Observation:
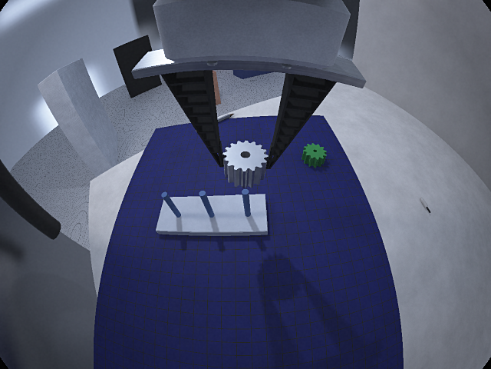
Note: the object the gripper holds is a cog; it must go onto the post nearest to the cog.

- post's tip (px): (245, 191)
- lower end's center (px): (244, 172)
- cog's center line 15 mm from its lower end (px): (245, 161)
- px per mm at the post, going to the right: 0.9
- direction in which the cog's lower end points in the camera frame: [-0.03, 0.61, 0.79]
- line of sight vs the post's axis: 36°
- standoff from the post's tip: 36 mm
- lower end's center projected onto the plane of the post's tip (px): (246, 193)
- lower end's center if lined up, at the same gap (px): (242, 170)

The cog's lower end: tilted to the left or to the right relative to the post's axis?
left

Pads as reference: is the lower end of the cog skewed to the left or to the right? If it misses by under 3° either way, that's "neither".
neither

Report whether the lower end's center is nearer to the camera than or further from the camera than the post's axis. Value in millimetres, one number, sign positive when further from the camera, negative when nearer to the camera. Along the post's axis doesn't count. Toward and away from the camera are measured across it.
-2

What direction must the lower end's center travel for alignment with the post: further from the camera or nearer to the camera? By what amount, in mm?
further, 2 mm
